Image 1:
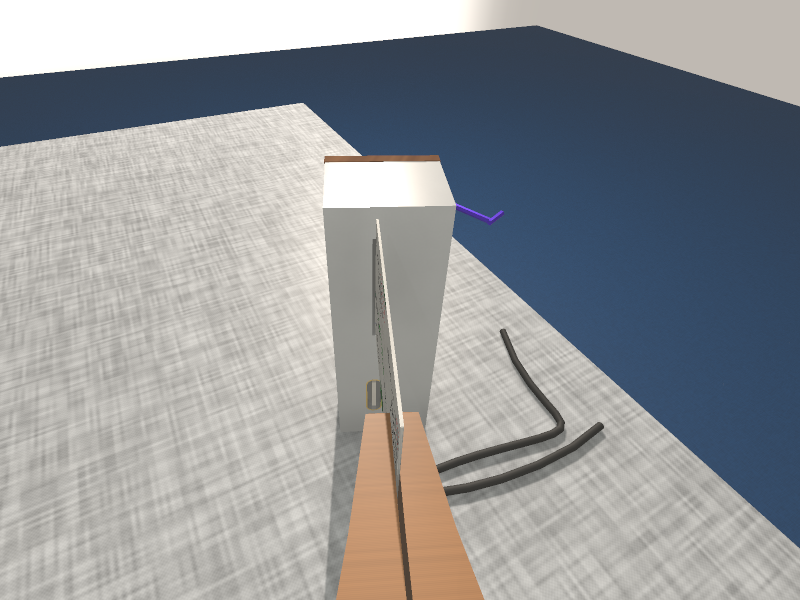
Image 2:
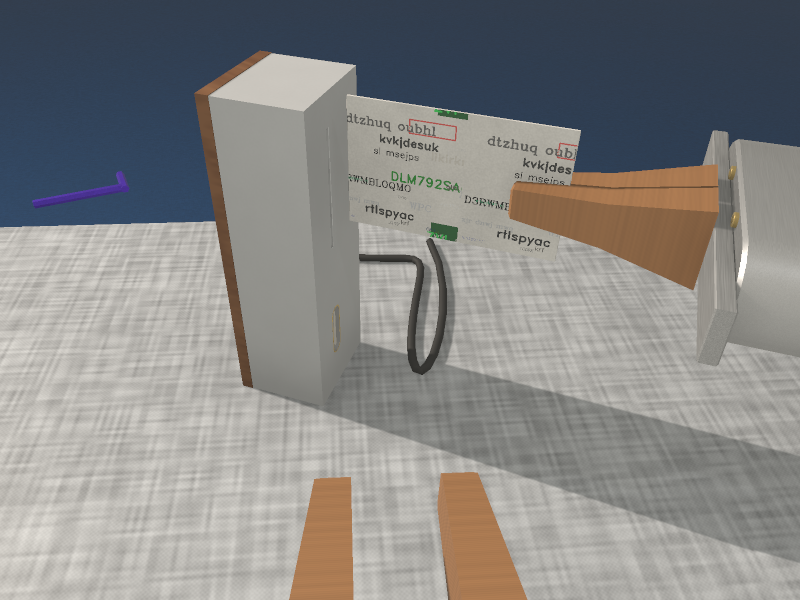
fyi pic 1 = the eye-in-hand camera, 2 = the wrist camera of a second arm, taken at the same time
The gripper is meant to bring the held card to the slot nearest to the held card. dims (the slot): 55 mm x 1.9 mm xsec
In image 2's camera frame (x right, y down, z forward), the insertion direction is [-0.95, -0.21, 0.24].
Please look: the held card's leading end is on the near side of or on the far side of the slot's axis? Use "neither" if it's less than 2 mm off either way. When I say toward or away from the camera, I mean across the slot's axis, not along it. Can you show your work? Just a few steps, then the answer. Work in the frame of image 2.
Image 2: leading end at (348, 161), slot at (330, 191)
Image 1: leading end at (376, 276), slot at (374, 291)
Let g be the gap along the axis, d the offset away from image 2's camera, and s the offset downward in image 2
s ≈ -13.1 mm
In image 2 it looks 4.9 mm out along the axis: 0.93 g + 0.36 d + 0.01 s = 4.9
In image 1 it looks 1.2 mm across the axis (right is positive): 0.83 d - 0.56 s = 1.2
Solving: g = 8.3 mm, d = -7.4 mm
Final answer: Near side

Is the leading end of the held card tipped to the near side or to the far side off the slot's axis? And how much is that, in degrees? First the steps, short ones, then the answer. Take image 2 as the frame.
If it were straight, the held card would be seen about 70° from end-on
It's seen about 70° from end-on
Its back end leans 70 - 70 = 0°
Final answer: 0°

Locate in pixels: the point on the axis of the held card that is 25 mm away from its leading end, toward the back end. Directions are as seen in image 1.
(380, 320)

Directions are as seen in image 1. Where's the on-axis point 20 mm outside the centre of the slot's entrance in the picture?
(377, 324)

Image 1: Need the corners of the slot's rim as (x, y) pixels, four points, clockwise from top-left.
(372, 240), (377, 240), (376, 334), (372, 335)

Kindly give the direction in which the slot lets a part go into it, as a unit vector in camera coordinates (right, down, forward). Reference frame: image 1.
[-0.09, -0.66, 0.75]

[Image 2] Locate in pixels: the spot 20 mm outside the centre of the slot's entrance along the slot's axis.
(376, 200)

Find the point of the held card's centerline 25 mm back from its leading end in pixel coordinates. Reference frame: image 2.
(408, 171)

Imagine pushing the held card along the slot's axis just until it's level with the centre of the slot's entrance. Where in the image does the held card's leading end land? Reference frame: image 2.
(328, 157)

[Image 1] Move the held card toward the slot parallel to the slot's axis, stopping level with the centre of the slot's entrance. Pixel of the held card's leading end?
(375, 264)
